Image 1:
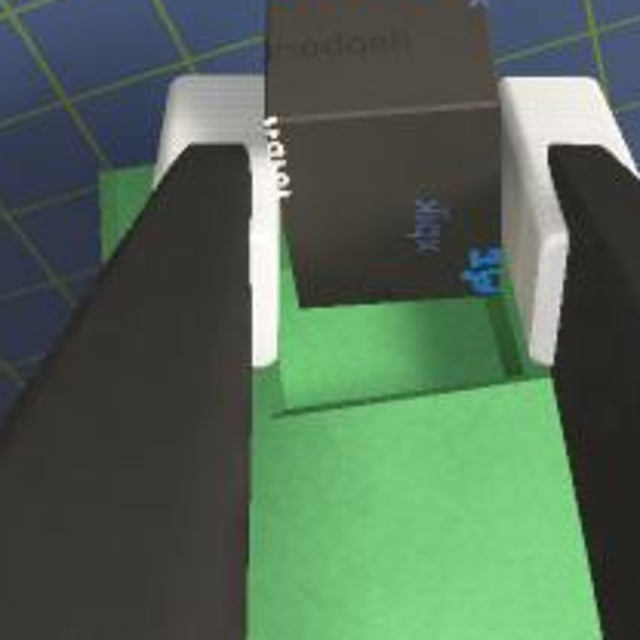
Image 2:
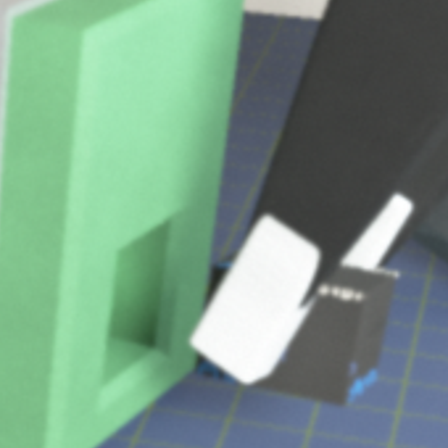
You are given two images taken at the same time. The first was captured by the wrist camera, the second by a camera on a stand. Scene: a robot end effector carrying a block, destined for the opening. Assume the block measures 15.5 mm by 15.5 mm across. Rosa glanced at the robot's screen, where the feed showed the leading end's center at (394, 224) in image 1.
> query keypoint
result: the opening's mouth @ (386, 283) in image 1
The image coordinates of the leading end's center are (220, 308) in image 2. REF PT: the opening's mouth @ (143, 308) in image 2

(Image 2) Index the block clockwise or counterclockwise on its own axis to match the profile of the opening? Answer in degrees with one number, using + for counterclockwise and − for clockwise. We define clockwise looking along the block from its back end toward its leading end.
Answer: 7

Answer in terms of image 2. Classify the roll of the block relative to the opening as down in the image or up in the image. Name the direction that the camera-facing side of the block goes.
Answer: Up

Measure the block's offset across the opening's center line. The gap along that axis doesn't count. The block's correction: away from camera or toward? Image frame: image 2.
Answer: Away from the camera.

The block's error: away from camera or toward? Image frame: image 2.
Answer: Toward the camera.

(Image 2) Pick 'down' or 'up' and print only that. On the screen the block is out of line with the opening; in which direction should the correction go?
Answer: down

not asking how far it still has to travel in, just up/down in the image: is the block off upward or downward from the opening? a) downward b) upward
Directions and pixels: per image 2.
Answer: b

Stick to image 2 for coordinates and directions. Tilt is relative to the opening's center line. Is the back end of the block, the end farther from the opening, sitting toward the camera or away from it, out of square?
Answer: Away from it

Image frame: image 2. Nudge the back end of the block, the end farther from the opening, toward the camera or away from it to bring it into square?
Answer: Toward the camera
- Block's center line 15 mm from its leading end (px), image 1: (383, 97)
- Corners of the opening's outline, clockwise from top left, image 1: (256, 210), (475, 180), (526, 362), (285, 398)
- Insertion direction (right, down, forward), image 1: [0.05, 0.64, 0.76]
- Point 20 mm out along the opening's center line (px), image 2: (272, 340)
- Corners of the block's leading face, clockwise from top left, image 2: (211, 263), (247, 244), (228, 349), (193, 373)
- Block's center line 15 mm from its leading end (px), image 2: (323, 329)
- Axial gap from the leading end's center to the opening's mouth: 11.7 mm
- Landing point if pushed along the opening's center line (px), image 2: (145, 289)
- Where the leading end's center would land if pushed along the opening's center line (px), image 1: (393, 309)
